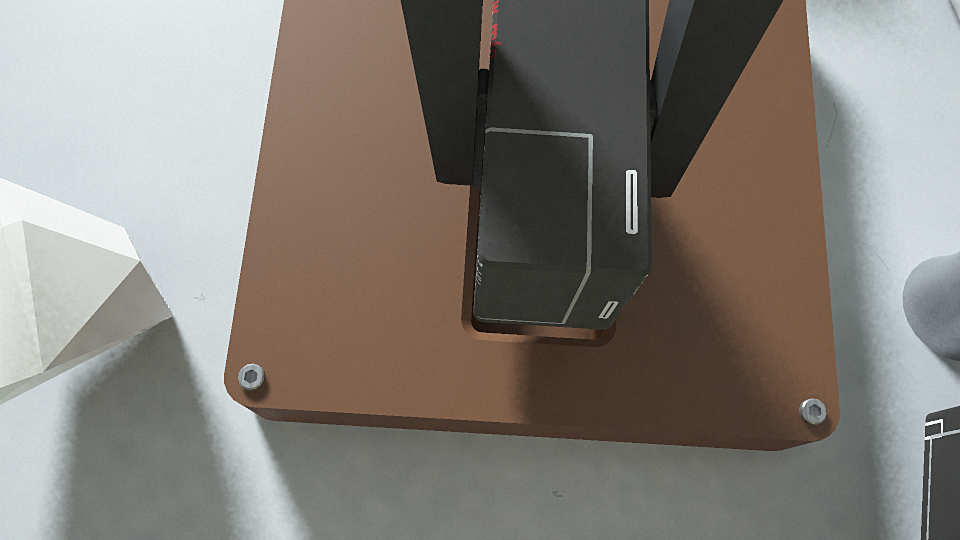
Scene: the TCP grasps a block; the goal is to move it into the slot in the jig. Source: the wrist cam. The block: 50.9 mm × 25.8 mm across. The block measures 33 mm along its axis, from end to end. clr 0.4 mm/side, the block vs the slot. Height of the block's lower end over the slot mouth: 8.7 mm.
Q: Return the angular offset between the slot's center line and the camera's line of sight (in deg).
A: 23°
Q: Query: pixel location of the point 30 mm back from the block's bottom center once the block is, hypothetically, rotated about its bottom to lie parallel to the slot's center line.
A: [566, 126]
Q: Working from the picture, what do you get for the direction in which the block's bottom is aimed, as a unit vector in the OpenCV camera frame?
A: [-0.03, 0.32, 0.95]
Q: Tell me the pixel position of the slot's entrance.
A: [542, 211]
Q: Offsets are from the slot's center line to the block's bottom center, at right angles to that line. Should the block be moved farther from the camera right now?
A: Yes
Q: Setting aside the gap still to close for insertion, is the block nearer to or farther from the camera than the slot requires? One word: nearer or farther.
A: nearer
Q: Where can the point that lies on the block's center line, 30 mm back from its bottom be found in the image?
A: [566, 125]
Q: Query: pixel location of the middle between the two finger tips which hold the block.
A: [552, 179]
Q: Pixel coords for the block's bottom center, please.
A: [546, 200]
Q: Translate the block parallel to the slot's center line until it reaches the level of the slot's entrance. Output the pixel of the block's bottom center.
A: [542, 217]
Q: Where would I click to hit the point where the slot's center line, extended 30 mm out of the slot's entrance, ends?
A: [560, 144]
